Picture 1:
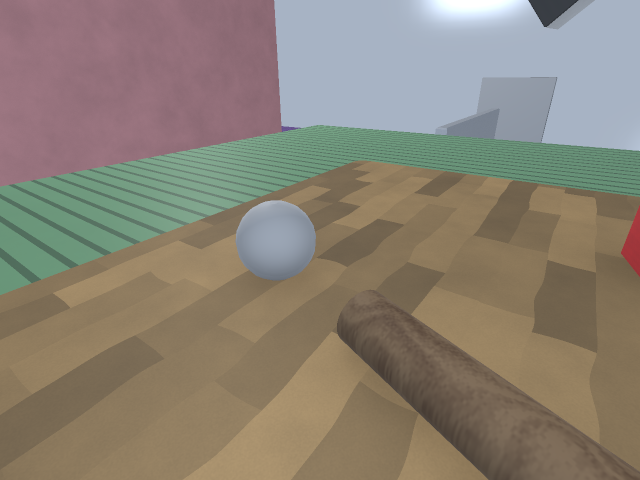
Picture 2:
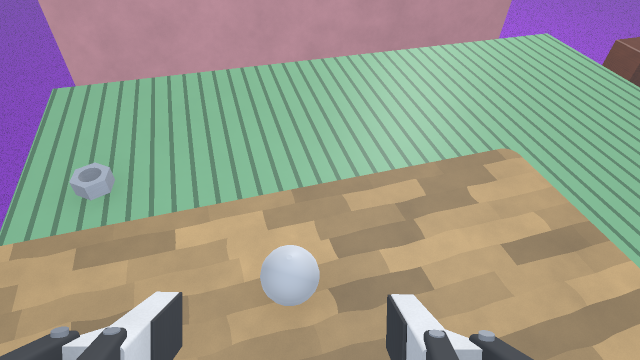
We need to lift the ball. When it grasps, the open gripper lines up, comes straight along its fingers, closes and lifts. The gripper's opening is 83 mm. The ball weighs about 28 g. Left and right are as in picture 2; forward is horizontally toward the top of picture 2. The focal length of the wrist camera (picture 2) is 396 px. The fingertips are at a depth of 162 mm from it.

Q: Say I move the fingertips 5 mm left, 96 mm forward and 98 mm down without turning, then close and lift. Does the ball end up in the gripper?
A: Yes

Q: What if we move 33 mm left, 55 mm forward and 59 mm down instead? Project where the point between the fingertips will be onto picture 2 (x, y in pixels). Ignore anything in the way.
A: (240, 281)

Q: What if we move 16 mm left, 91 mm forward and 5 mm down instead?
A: (268, 177)

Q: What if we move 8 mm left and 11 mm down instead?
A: (267, 332)
